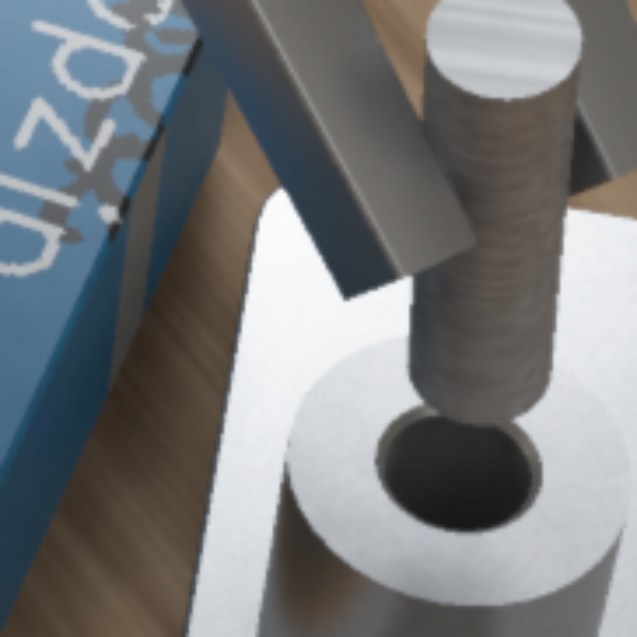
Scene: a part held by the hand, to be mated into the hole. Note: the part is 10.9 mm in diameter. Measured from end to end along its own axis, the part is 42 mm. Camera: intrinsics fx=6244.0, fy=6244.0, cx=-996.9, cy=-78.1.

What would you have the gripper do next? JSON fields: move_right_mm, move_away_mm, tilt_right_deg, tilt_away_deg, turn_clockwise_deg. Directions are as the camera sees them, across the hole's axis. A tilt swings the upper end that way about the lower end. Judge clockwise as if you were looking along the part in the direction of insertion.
{"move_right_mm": 0.0, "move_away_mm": 0.1, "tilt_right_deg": 4, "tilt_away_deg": 4, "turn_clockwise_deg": 0}
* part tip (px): x=479, y=365
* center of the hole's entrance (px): x=458, y=466
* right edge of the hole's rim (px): x=532, y=481
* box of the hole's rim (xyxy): [385, 408, 532, 525]
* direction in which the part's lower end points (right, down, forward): [0.14, 0.62, 0.78]
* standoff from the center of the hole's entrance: 13.3 mm
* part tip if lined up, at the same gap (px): x=479, y=365
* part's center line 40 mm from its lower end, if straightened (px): x=545, y=33
